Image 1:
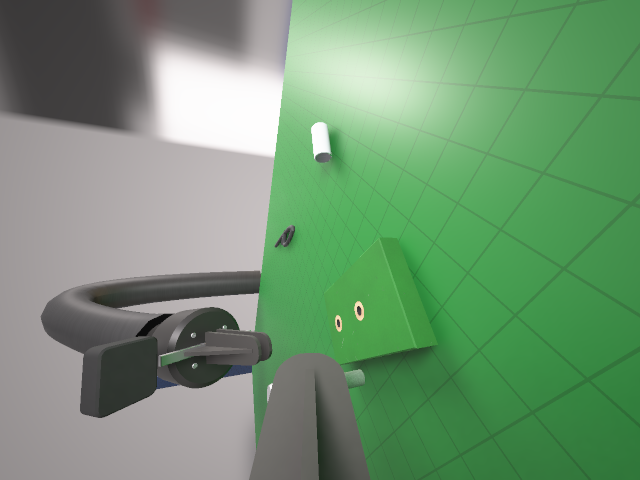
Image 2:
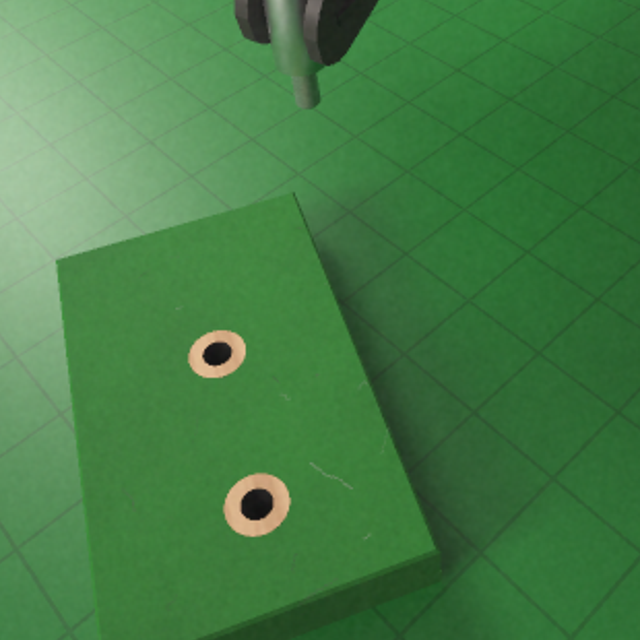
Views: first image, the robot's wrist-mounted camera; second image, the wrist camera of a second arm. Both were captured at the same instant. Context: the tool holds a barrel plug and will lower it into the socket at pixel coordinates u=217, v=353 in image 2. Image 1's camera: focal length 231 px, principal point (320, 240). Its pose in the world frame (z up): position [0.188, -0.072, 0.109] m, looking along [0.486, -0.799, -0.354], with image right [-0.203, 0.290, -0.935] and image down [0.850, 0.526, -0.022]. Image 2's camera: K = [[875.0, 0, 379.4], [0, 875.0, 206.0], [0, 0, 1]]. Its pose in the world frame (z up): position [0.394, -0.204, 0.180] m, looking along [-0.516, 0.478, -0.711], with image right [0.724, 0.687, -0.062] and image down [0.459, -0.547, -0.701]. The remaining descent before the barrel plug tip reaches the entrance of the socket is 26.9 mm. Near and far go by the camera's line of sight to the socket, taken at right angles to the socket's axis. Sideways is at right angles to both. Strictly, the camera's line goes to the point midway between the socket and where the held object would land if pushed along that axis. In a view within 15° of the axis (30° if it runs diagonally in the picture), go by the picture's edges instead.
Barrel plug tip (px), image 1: (362, 377)
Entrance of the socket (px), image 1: (359, 310)
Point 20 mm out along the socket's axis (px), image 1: (330, 313)
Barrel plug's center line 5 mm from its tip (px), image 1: (351, 379)
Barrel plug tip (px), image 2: (308, 104)
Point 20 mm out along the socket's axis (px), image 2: (196, 291)
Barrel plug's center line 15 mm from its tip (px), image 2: (299, 44)
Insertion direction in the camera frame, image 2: [0.06, 0.70, 0.71]
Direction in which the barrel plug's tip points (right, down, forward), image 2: [0.08, 0.74, 0.66]
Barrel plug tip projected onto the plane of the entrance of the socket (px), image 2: (322, 191)
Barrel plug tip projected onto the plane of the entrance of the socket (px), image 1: (416, 365)
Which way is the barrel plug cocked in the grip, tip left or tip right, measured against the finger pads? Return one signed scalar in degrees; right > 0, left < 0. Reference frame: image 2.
8
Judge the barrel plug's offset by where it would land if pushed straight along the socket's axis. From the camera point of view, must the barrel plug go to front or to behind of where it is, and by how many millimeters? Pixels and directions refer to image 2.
To front, 39.7 mm
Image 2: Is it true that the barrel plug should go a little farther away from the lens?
No
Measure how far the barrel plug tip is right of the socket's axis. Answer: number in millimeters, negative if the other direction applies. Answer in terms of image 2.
30.2
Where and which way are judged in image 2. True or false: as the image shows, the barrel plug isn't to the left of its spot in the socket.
True
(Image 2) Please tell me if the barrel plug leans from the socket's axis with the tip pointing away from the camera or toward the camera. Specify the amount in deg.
Toward, 4°
